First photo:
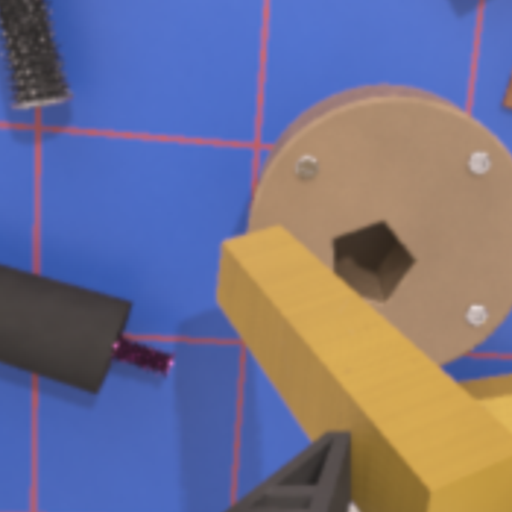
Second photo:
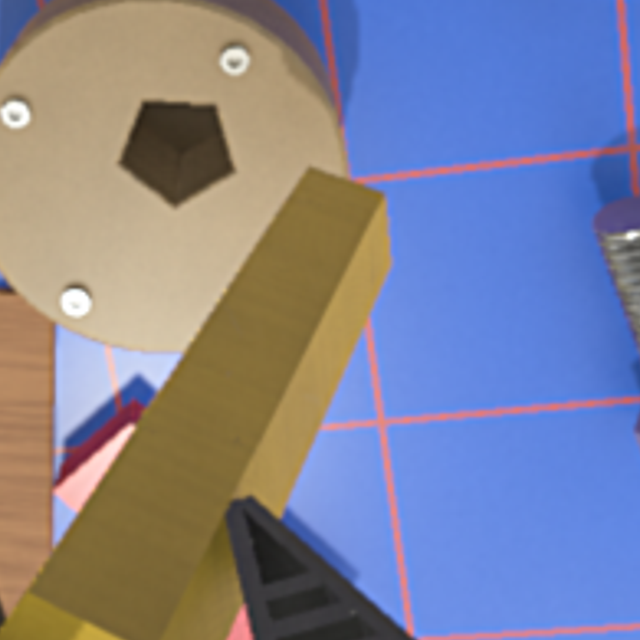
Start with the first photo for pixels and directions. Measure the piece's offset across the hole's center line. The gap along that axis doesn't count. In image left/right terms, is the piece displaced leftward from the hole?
Yes
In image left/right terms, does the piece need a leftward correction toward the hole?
No
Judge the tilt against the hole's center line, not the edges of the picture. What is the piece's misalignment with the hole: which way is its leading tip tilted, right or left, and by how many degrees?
Left, 18 degrees
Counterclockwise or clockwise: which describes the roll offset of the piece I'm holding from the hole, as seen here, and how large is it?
Clockwise, 9°.
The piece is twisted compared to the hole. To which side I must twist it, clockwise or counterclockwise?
Counterclockwise
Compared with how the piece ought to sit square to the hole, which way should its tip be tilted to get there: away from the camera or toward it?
Away from the camera
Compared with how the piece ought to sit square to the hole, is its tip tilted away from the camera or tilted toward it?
Toward it
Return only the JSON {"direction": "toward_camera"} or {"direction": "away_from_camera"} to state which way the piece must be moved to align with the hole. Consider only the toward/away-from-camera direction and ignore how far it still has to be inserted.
{"direction": "away_from_camera"}
